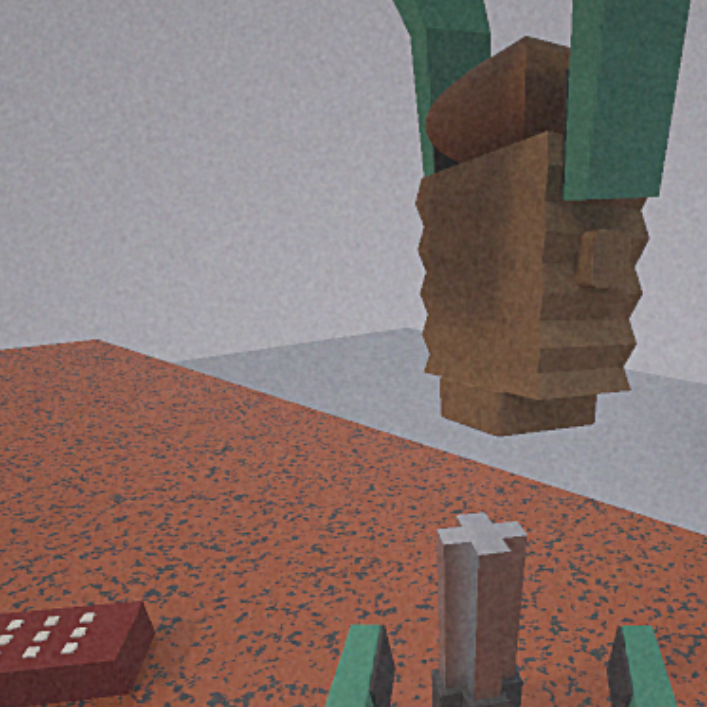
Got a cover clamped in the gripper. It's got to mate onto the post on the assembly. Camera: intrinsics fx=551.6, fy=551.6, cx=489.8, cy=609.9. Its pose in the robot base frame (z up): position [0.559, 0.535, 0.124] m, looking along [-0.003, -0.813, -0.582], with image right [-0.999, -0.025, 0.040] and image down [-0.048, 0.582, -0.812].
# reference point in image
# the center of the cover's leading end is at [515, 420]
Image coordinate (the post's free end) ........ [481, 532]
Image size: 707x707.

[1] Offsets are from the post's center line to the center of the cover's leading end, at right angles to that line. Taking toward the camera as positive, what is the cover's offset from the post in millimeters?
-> -6.2 mm
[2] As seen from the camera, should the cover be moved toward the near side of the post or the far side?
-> near
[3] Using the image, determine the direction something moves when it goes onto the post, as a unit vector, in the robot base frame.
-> [0.00, 0.00, -1.00]
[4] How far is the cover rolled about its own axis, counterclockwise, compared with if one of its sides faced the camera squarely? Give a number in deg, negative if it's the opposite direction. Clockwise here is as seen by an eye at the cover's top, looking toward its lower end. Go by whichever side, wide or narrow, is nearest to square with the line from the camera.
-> 34
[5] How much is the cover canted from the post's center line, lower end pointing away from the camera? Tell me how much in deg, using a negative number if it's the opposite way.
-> -6
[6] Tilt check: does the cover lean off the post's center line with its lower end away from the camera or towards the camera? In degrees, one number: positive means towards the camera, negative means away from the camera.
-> 6
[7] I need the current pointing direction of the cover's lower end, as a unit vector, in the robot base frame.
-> [-0.04, 0.11, -0.99]
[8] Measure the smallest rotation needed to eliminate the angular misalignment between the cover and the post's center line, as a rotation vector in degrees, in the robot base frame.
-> [-6, -2, 0]
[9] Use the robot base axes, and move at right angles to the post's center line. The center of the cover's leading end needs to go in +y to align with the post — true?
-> yes
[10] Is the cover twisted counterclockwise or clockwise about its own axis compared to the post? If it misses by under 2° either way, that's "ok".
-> counterclockwise
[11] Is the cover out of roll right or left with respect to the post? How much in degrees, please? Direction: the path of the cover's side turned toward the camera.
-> right, 14°
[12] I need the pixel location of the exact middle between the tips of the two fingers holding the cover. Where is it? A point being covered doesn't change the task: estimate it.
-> [522, 200]
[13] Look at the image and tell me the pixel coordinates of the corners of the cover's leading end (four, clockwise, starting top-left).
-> [437, 416], [530, 406], [598, 424], [497, 437]
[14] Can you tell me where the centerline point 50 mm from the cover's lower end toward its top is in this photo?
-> [522, 159]
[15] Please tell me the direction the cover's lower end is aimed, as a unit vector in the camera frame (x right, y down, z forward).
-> [0.00, 0.87, 0.49]
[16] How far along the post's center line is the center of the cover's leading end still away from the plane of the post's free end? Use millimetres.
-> 27.8 mm
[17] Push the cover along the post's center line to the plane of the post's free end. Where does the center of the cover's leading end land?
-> [508, 523]
